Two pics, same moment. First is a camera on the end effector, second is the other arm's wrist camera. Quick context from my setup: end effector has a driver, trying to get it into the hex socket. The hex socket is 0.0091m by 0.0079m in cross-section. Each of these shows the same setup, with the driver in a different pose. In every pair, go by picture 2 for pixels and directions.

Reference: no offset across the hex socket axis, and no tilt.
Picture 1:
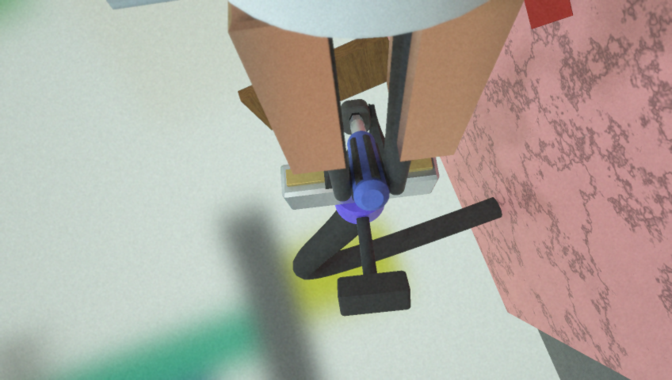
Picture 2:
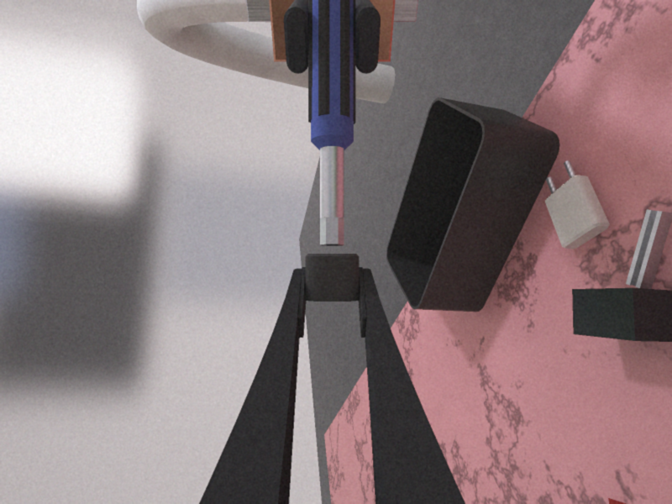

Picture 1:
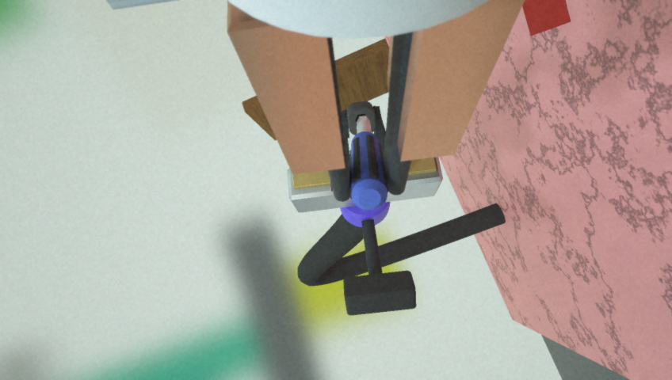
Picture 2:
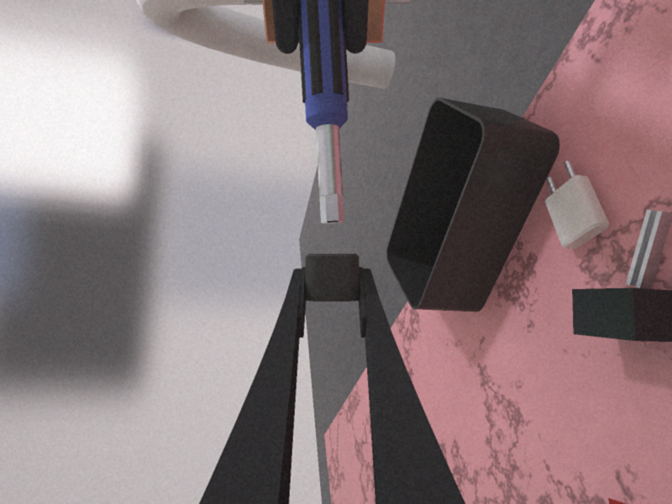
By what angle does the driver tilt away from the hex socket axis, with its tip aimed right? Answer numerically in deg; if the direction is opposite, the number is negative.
3.2
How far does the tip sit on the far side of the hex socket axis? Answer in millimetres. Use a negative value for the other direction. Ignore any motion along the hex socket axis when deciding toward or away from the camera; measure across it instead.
2.6
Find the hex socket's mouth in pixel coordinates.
[332, 254]
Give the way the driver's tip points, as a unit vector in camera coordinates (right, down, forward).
[0.06, 1.00, -0.01]

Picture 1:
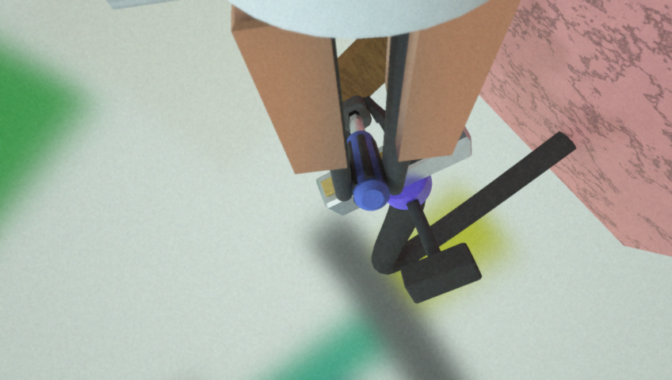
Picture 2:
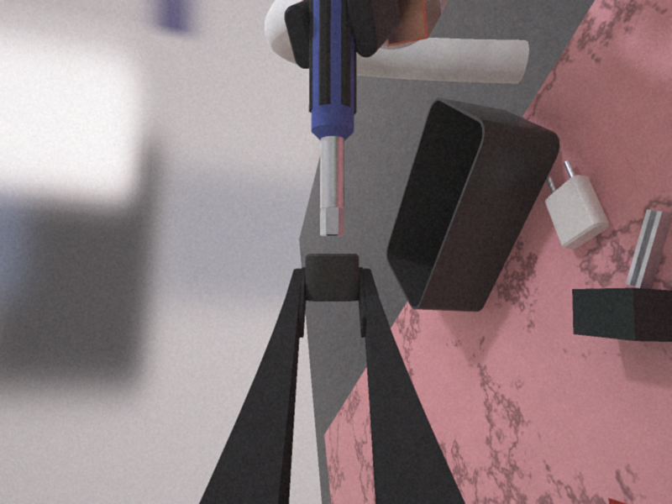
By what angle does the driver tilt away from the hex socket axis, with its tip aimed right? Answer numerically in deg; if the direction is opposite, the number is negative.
-0.3
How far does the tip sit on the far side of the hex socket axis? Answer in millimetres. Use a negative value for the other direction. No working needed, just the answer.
-0.1
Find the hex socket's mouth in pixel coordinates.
[332, 254]
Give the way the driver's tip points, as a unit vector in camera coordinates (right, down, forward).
[0.00, 1.00, -0.01]

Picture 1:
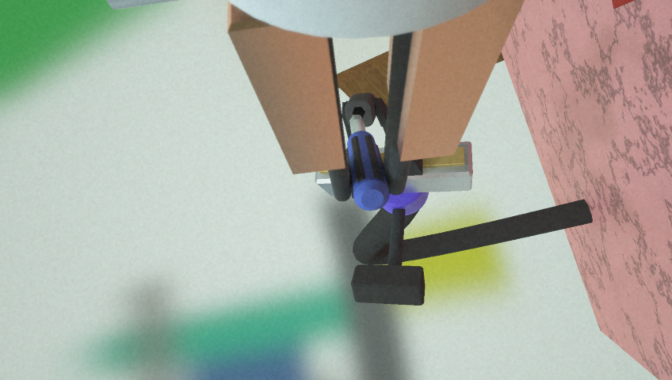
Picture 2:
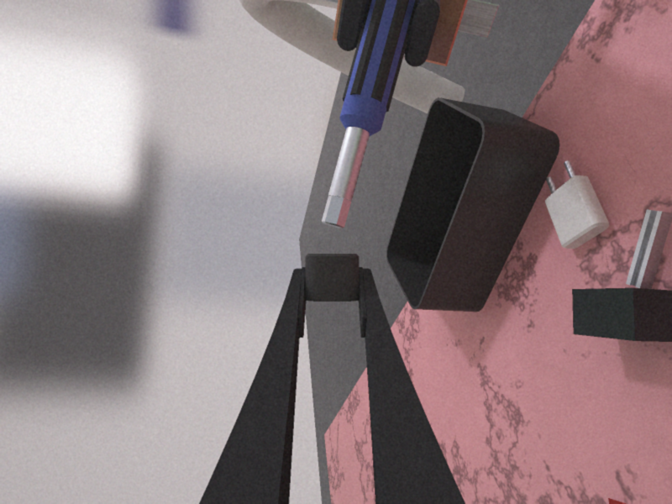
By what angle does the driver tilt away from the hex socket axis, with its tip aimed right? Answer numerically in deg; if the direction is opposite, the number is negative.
-15.3
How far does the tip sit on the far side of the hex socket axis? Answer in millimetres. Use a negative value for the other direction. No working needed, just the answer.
-1.4
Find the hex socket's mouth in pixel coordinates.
[332, 254]
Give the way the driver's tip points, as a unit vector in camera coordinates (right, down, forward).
[-0.26, 0.96, -0.01]
